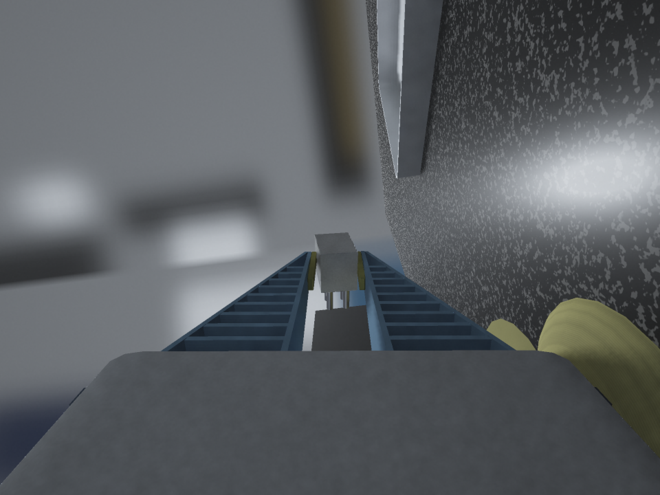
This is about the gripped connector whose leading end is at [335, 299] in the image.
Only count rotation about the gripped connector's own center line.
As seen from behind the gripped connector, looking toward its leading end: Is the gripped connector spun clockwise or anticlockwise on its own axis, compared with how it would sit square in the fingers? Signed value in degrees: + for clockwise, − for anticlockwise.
-8

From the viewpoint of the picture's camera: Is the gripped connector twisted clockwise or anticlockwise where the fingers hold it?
anticlockwise

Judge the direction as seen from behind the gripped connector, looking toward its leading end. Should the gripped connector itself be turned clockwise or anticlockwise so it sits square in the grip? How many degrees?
8° clockwise
